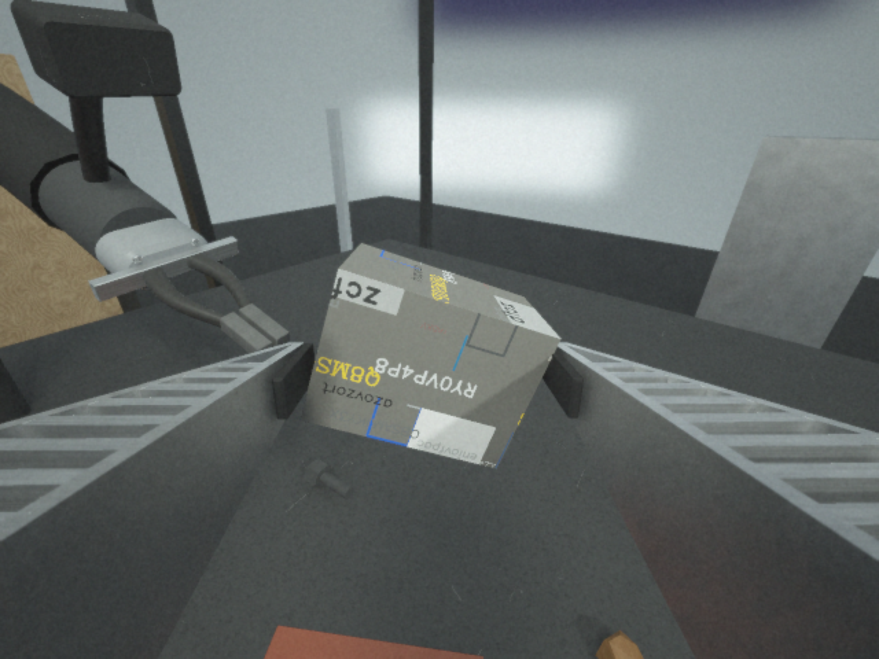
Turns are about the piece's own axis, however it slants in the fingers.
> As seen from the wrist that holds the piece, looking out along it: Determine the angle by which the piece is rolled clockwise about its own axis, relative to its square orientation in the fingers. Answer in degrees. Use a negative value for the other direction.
18
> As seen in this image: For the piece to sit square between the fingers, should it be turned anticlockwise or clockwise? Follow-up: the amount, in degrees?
anticlockwise, 18°
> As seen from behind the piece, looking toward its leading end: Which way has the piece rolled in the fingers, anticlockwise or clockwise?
clockwise
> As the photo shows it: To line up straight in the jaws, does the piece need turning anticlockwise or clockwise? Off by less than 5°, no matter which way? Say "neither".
anticlockwise
